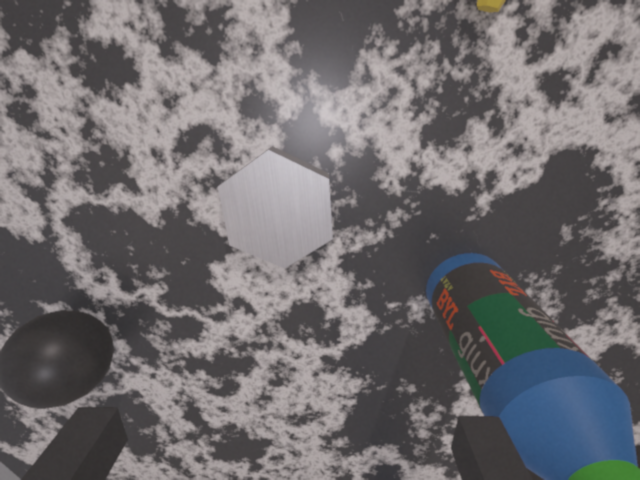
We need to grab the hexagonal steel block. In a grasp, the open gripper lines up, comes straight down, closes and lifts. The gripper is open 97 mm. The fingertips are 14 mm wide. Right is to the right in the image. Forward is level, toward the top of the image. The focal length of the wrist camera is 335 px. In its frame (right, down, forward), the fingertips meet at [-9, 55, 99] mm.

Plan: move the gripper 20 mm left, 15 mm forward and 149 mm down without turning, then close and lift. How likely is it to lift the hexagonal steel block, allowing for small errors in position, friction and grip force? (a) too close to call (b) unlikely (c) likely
c
